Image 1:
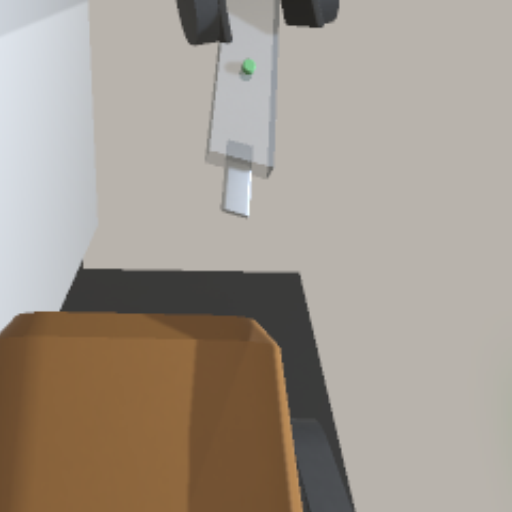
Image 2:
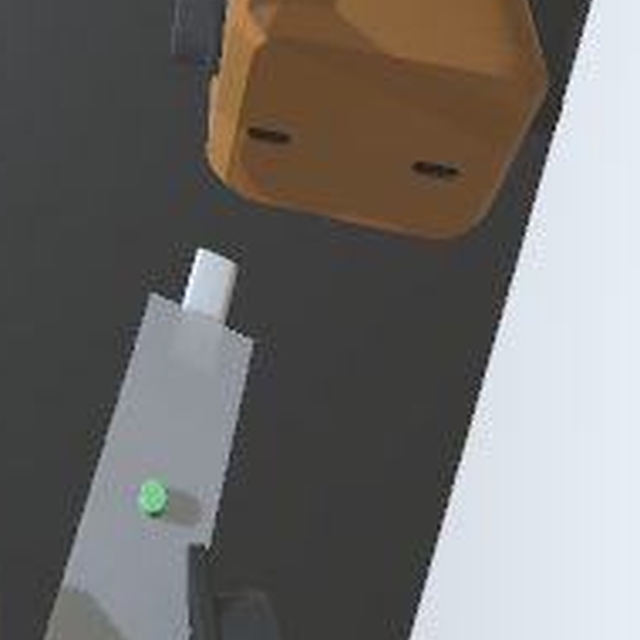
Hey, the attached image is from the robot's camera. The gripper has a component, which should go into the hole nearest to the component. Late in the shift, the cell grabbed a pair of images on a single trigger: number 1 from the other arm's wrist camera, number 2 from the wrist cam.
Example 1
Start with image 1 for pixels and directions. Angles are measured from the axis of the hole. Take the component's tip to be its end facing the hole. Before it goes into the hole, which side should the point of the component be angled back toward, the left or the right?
It should be angled back toward the right.
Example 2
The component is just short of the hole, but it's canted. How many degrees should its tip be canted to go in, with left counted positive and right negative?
-12.2°
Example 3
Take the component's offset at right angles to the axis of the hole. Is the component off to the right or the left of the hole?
It's off to the right.
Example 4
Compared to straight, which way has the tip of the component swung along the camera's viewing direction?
Toward the camera
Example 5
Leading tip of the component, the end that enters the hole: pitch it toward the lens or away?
Away
